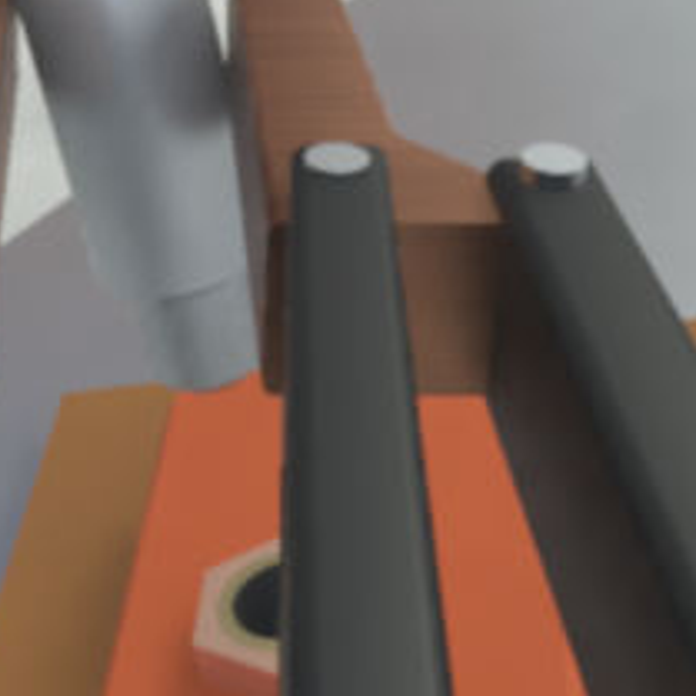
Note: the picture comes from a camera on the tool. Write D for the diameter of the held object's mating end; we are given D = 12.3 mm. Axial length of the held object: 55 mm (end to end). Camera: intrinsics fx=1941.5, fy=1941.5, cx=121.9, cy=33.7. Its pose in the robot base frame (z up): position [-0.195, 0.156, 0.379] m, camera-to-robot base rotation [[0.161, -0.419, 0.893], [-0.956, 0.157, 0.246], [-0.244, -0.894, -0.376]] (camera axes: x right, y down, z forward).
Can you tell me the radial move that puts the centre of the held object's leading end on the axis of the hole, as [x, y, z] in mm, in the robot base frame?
[0.4, -1.4, 0.0]
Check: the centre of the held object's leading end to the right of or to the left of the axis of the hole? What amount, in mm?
1 mm left
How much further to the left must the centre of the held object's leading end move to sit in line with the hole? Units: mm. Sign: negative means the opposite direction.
-1
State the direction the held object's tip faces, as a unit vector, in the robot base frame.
[0.00, 0.00, -1.00]
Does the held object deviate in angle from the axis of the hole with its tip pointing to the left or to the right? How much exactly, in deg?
0.0°
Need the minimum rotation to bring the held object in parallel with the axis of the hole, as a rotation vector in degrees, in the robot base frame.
[0, 0, 0]
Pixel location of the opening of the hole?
(289, 598)
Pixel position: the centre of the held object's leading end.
(213, 368)
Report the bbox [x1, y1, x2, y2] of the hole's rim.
[231, 559, 348, 640]
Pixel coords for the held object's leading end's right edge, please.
(254, 357)
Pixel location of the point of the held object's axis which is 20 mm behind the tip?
(166, 196)
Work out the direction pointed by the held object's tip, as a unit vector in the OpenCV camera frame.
[0.24, 0.89, 0.38]
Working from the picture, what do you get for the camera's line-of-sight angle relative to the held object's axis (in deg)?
57.8
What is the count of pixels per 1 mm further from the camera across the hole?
6.2
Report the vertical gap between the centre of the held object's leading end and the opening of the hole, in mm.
30
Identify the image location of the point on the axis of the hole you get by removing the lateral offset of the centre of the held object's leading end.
(226, 365)
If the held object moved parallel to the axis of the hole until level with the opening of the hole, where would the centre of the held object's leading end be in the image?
(277, 602)
